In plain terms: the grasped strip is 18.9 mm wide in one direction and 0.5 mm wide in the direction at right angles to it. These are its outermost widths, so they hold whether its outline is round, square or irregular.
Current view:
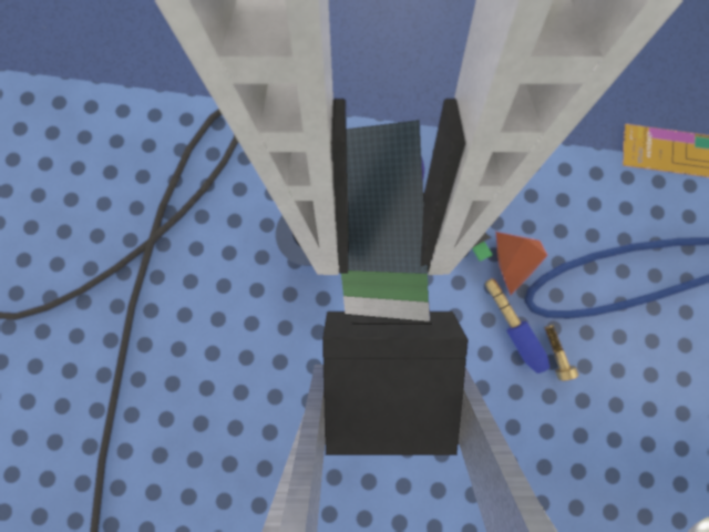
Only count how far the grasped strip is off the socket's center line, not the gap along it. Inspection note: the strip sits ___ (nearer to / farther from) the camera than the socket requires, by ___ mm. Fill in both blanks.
Nearer to, 12 mm
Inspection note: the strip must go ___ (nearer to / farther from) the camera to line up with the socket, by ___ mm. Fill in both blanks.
Farther from, 12 mm
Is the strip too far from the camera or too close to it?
Too close to the camera, by 12 mm.
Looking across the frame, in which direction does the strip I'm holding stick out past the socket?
To the left.
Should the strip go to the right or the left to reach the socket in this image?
The right
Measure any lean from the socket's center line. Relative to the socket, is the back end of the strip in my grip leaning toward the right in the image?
No
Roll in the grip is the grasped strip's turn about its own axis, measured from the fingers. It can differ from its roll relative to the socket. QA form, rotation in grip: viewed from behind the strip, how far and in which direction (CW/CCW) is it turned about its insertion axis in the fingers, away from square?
24° CW
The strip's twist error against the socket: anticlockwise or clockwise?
The twist error is clockwise.
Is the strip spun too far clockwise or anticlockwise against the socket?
clockwise
